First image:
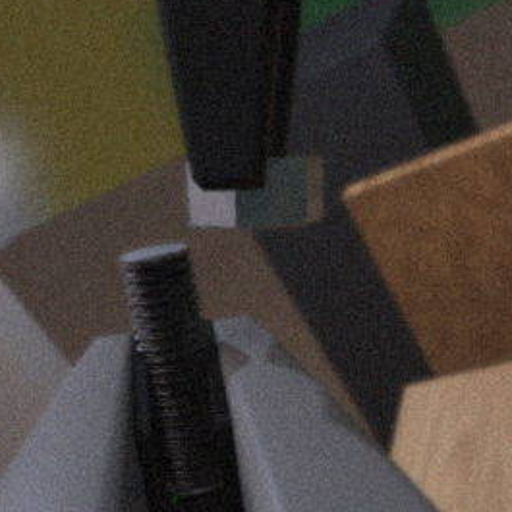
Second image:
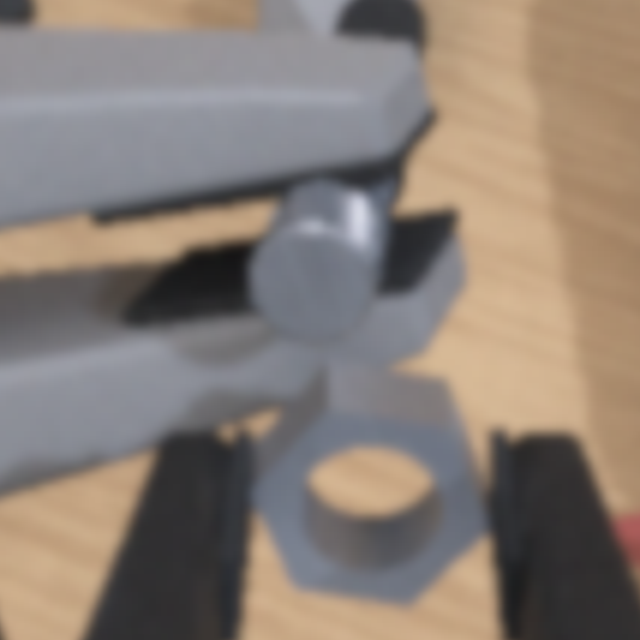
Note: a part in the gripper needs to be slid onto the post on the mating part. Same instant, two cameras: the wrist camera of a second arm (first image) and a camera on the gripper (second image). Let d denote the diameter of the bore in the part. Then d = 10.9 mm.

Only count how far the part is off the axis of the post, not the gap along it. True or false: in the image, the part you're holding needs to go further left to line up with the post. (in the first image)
True

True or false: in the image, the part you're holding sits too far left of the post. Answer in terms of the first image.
False

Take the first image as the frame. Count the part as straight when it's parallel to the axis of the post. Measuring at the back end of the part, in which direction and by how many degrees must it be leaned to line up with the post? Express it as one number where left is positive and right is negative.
+6°

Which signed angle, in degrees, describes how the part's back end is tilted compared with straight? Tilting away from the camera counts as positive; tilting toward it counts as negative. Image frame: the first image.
+2°

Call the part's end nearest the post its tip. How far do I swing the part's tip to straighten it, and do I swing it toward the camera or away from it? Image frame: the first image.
2°, away from the camera

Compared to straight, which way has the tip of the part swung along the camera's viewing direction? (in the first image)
Toward the camera

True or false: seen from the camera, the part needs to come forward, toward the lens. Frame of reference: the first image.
True

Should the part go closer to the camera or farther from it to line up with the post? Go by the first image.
Closer

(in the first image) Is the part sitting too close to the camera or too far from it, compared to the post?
Too far
